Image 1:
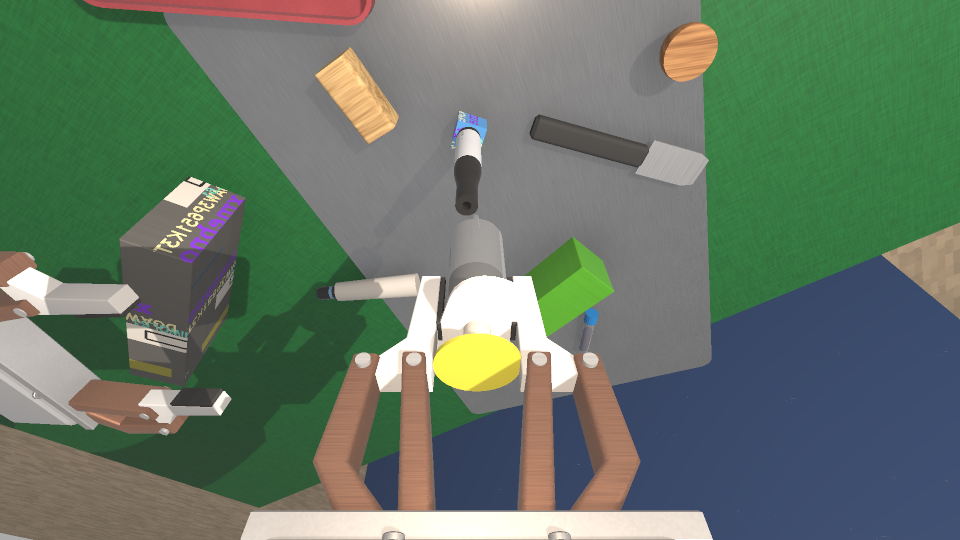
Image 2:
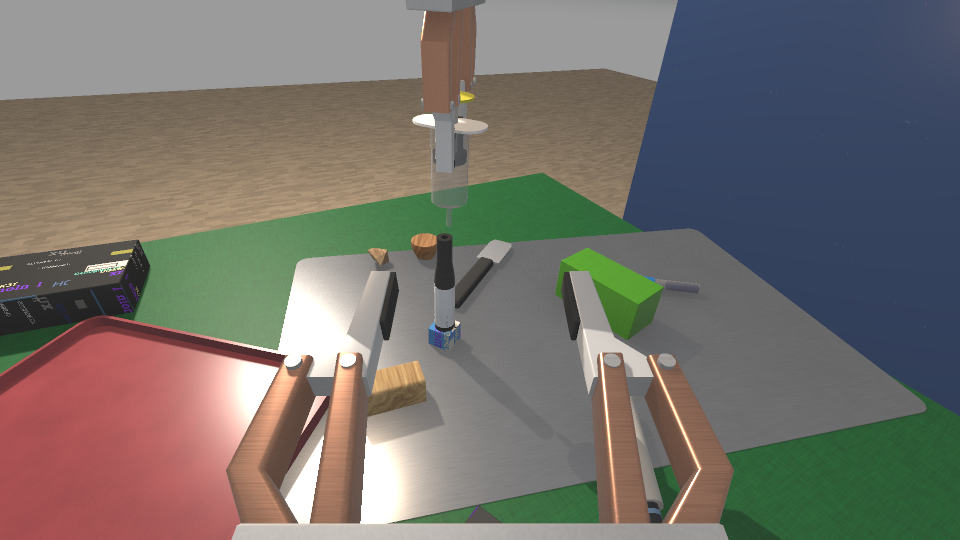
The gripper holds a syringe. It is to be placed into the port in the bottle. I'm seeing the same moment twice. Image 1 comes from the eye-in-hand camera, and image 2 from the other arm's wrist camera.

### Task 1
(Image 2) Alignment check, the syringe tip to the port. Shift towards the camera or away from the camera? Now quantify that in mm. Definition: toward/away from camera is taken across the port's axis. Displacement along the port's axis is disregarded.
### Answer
towards, 4 mm
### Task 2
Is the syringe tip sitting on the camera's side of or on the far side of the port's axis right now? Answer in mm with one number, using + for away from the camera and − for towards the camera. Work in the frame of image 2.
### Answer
4
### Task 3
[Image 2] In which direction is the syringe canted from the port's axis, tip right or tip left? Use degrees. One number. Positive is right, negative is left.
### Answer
0
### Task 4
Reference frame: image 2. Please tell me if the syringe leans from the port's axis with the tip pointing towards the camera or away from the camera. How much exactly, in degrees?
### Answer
0°
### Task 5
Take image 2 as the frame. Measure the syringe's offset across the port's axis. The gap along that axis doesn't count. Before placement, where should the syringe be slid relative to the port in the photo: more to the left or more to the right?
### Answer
It should be slid more to the left.
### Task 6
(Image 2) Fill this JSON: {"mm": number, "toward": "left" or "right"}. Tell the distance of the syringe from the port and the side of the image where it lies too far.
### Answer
{"mm": 3, "toward": "right"}
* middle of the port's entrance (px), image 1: [466, 205]
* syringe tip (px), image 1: [475, 217]
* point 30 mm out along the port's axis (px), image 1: [465, 244]
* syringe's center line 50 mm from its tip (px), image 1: [476, 291]
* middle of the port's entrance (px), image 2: [444, 237]
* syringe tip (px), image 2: [449, 225]
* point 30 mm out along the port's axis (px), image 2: [444, 195]
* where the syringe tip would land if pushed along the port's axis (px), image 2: [449, 234]
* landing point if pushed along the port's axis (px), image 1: [475, 209]
